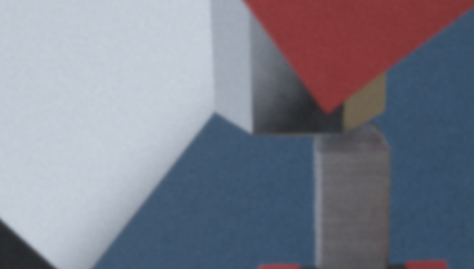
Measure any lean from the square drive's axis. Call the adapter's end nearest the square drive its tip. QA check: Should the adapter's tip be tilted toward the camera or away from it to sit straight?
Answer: The tip should be tilted 5° toward the camera.
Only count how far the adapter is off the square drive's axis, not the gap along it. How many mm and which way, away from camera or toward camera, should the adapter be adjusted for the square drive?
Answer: 4.0 mm toward the camera.
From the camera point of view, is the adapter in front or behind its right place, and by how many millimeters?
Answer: Behind, 4.0 mm
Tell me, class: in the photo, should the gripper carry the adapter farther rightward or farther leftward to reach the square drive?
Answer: It should carry it farther rightward.
